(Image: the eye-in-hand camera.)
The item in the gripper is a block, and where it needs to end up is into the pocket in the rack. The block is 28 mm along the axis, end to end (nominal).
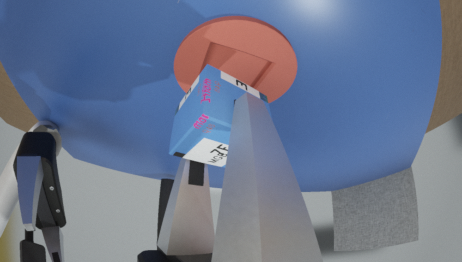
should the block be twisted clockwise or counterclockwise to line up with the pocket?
counterclockwise
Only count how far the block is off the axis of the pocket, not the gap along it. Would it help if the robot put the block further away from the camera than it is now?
Yes
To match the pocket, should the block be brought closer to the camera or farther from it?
Farther
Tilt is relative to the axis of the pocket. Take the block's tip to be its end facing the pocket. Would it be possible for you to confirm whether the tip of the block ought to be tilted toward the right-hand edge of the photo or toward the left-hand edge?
It ought to be tilted toward the right-hand edge.
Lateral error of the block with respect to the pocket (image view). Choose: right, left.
Left
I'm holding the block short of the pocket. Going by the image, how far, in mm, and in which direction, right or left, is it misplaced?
6.9 mm, left
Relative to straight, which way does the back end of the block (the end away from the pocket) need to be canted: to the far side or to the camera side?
Far side
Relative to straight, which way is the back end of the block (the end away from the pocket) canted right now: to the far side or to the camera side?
Camera side
